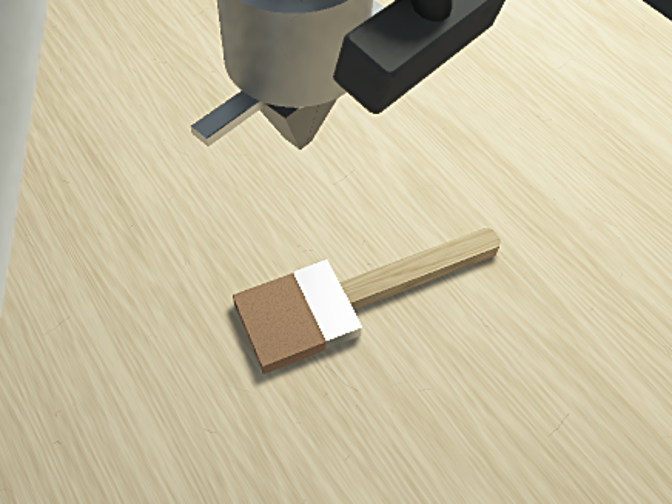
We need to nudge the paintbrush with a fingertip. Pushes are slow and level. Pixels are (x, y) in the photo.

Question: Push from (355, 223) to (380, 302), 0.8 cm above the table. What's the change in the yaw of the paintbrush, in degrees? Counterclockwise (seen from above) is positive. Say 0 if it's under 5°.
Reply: -21
